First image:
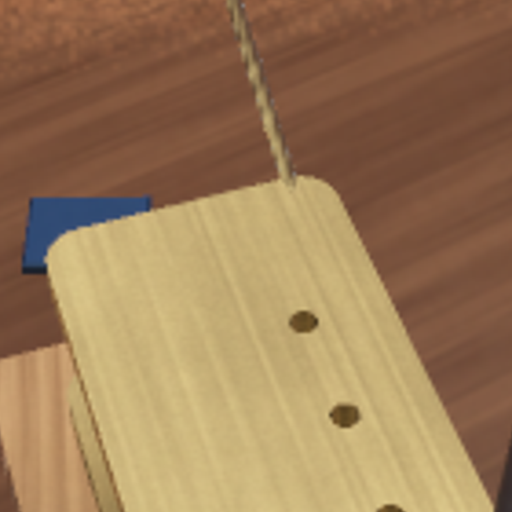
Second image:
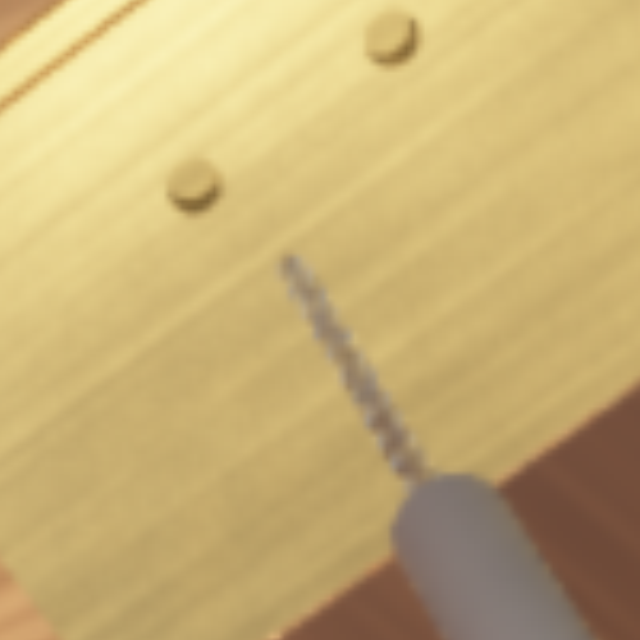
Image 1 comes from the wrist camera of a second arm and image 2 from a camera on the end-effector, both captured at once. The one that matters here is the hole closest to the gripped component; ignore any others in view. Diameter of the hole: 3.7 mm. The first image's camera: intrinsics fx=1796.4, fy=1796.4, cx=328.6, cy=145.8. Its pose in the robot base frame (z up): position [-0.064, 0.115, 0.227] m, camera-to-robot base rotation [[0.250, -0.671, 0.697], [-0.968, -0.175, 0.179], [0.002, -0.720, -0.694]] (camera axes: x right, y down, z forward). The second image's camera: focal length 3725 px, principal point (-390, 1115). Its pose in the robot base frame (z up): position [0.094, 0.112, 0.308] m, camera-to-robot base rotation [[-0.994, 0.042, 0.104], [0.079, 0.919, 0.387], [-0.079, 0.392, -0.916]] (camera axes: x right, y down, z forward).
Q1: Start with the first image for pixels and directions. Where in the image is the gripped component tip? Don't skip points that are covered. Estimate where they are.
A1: (293, 193)
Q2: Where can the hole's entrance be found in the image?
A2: (303, 322)
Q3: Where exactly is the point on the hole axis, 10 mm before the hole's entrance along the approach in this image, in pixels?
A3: (303, 269)
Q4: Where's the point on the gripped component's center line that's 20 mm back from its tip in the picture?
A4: (256, 73)
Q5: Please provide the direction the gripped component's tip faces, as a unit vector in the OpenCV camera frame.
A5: [0.18, 0.66, 0.73]
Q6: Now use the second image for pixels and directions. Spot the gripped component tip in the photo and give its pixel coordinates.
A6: (284, 254)
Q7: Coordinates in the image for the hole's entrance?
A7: (194, 185)
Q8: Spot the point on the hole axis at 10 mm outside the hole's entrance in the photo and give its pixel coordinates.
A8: (204, 211)
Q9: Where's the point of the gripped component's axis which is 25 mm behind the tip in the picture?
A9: (377, 408)
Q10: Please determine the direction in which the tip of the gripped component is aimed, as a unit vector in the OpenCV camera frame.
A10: [-0.05, -0.53, 0.85]
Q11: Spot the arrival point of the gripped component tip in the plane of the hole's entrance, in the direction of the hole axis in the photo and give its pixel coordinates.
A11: (249, 182)
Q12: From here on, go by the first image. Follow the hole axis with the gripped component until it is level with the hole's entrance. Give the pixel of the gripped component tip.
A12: (296, 343)
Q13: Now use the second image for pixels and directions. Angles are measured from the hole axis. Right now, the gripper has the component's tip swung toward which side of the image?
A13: Left
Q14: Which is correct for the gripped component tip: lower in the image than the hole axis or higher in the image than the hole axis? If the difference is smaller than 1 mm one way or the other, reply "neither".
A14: neither
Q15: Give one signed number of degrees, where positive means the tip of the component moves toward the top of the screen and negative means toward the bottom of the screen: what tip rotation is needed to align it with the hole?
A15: -9
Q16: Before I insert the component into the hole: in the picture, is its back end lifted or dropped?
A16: Dropped
